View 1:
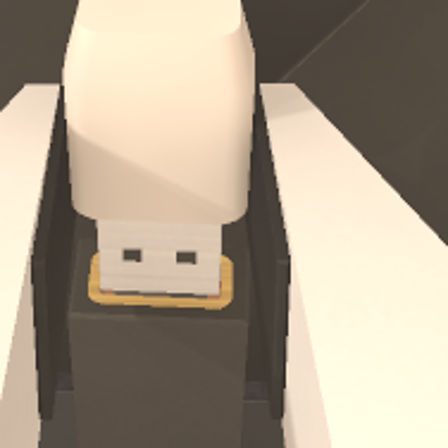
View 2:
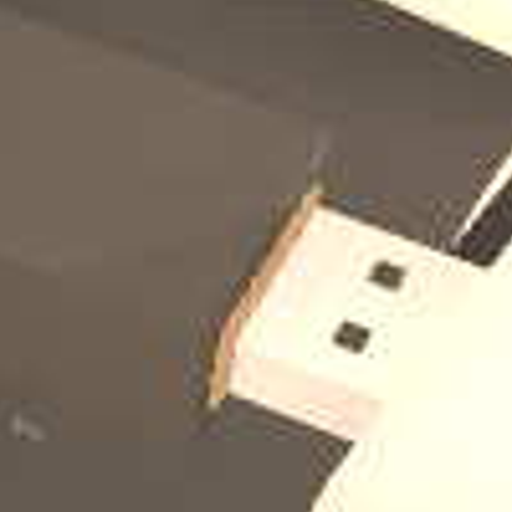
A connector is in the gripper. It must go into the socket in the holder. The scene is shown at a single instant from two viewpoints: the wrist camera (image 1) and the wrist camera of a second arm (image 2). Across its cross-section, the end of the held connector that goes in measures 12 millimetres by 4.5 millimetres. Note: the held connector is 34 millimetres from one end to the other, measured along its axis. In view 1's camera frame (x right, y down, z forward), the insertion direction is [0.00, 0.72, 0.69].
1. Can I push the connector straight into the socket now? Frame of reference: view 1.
Yes. It's lined up and straight, so guide it straight in.

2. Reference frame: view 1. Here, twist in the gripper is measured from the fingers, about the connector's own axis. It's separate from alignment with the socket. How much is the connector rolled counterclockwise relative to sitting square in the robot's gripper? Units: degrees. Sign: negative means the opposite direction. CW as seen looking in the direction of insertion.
-4

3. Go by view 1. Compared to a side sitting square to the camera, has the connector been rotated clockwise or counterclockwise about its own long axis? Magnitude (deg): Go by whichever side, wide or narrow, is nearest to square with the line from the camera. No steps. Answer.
4° clockwise
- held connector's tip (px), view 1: (160, 276)
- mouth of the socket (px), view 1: (160, 278)
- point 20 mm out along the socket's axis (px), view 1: (160, 136)
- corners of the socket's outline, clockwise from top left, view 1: (103, 258), (221, 263), (220, 299), (98, 294)
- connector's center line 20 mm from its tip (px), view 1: (160, 133)
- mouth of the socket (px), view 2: (265, 295)
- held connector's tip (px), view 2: (271, 297)
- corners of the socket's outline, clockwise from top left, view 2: (312, 197), (302, 255), (217, 394), (225, 337)
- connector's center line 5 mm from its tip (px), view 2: (353, 328)
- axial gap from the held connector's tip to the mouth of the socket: 0.04 cm
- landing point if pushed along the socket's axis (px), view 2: (265, 294)
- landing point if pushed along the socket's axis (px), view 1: (160, 279)
